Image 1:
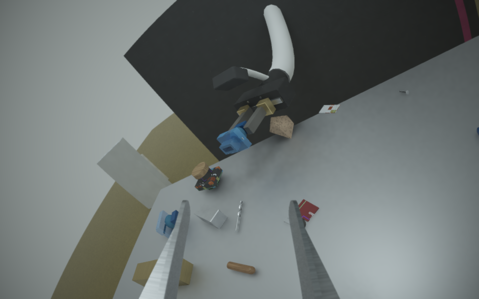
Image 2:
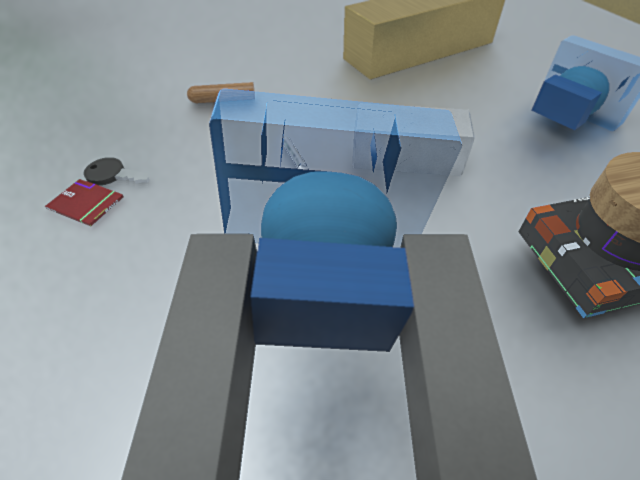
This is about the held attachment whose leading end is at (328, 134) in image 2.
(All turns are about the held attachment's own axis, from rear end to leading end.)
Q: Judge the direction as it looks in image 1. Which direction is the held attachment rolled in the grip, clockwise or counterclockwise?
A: counterclockwise
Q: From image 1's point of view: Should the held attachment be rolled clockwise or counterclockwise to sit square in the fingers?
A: clockwise
